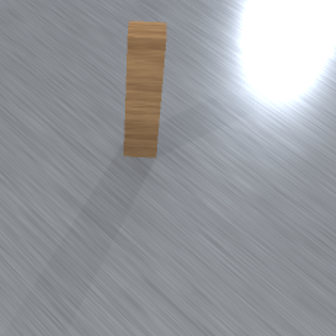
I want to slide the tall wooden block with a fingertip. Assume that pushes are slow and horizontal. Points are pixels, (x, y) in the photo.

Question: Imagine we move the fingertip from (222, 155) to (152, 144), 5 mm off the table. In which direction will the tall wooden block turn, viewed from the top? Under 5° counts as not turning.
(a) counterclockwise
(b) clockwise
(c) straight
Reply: c
